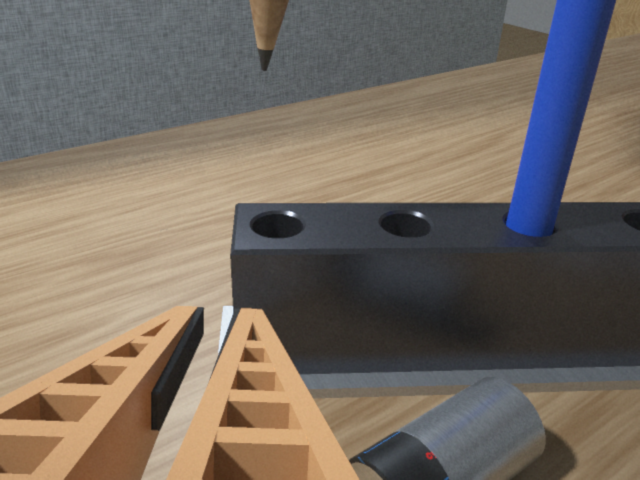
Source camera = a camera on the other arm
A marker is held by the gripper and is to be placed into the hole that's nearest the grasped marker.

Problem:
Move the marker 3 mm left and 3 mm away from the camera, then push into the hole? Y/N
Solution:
No. That move goes the wrong way. Swing the marker's upper end 5 deg left, pivoting on its lower end. Move the marker 3 mm right and 3 mm away from the camera. Then slide it straight in.
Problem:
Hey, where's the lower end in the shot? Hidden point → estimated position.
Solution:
[264, 70]
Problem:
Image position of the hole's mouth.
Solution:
[277, 223]
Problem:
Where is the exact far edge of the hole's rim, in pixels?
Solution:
[277, 211]
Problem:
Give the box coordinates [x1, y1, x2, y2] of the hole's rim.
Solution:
[252, 211, 303, 237]
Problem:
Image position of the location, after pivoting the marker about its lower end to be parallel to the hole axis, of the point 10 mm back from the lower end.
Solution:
[263, 30]
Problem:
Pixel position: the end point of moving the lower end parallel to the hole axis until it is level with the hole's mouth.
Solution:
[266, 228]
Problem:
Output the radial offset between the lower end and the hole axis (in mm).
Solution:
5 mm
